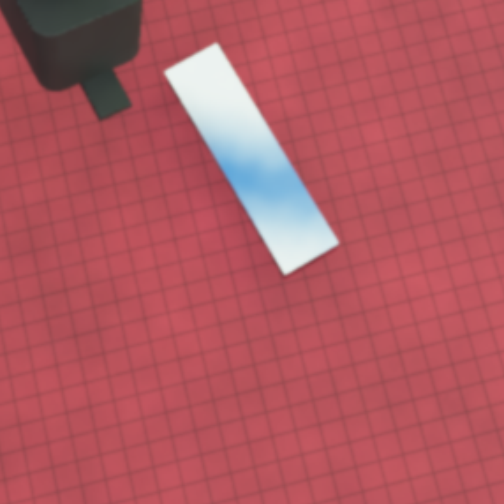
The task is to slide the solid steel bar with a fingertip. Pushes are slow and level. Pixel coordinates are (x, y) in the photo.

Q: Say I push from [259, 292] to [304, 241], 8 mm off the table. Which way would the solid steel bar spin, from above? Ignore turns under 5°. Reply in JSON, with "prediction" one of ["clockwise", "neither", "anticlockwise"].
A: {"prediction": "anticlockwise"}
